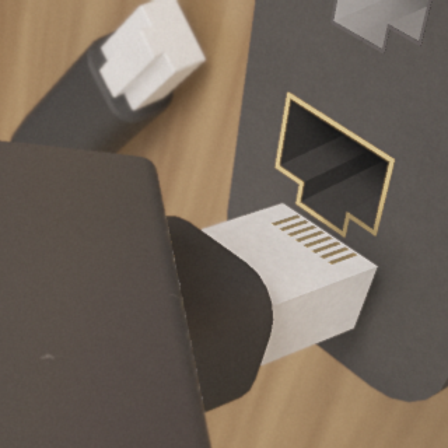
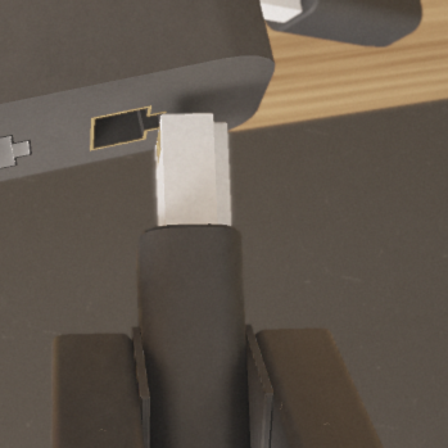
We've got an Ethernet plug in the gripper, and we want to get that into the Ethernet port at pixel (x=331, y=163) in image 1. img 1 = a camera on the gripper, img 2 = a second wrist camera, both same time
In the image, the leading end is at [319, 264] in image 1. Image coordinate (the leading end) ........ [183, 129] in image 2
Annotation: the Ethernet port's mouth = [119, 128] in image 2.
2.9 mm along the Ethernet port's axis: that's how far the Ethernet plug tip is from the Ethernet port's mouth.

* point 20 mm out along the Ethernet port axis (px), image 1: [158, 247]
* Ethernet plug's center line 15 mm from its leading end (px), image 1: [203, 306]
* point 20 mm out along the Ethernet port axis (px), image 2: [152, 271]
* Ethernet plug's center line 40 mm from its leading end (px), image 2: [194, 429]
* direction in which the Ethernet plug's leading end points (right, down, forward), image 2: [-0.03, -0.99, 0.10]
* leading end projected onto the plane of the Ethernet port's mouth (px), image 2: [178, 108]
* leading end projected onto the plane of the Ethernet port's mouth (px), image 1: [342, 252]

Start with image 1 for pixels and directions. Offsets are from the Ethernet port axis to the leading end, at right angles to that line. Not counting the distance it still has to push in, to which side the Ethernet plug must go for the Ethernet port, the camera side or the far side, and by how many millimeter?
To the camera side, 3.8 mm.

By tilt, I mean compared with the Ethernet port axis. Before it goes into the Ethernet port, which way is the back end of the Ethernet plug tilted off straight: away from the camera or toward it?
The back end is tilted 9° toward the camera.

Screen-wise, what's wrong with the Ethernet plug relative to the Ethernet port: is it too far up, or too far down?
It's too far down on the screen.

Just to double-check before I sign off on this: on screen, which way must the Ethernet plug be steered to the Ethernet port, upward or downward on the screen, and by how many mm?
Upward, 7.7 mm

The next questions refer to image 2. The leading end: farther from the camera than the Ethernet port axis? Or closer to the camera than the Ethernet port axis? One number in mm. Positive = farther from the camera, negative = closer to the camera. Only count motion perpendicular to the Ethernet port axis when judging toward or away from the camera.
-2.2

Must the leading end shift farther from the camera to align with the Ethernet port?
yes
